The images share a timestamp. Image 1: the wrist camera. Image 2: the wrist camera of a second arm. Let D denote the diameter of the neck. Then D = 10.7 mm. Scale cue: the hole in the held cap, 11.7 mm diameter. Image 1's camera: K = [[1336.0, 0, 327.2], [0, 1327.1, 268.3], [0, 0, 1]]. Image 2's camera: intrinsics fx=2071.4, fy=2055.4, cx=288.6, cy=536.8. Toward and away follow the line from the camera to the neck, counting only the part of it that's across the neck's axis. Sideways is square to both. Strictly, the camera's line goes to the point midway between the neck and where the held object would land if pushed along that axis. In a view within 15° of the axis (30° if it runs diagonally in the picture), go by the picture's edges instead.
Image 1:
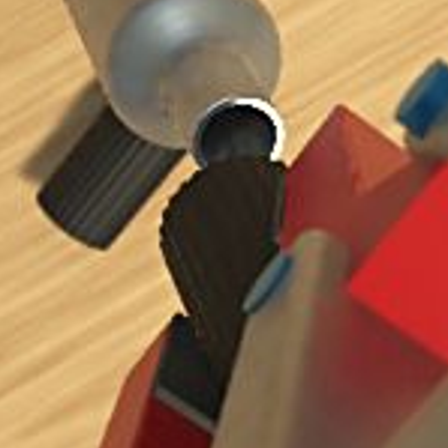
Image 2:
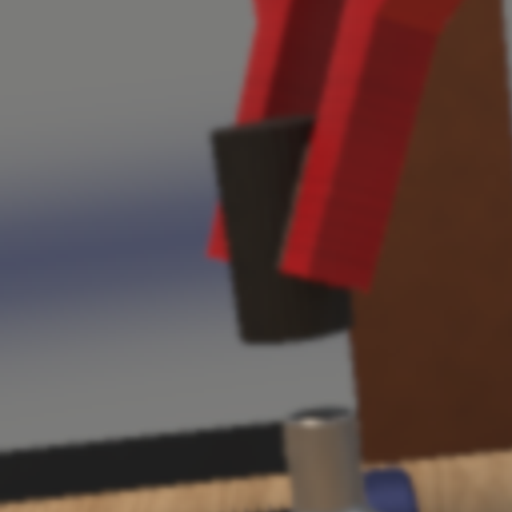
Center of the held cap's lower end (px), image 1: (238,225)
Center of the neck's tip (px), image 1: (239,140)
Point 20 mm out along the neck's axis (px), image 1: (292,230)
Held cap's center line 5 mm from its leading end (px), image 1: (251,251)
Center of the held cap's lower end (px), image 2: (297,332)
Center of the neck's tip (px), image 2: (319,414)
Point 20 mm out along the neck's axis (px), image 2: (303,278)
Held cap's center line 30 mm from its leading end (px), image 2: (268,125)
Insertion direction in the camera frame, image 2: [0.11, 0.95, 0.28]
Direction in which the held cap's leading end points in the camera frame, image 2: [0.13, 0.95, 0.27]
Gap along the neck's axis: 11.5 mm
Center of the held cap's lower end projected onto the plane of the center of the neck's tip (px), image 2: (306,409)
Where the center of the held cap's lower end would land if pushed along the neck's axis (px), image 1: (211,174)

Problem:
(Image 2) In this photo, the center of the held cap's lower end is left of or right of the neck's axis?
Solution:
Left

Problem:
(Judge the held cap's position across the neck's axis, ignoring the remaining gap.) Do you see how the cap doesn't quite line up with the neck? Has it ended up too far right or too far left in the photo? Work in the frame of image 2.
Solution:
It's ended up too far left.

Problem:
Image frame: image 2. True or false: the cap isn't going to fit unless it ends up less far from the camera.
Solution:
True

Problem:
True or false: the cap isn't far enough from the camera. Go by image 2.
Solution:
False

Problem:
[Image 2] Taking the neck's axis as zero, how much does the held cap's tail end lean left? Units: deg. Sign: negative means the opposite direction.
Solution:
1

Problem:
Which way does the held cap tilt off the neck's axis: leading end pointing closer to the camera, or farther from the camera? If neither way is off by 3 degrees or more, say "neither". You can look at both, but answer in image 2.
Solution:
neither

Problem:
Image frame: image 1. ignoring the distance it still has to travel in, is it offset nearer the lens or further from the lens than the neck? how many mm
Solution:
further from the lens, 2.1 mm

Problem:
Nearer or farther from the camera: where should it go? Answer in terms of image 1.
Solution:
nearer
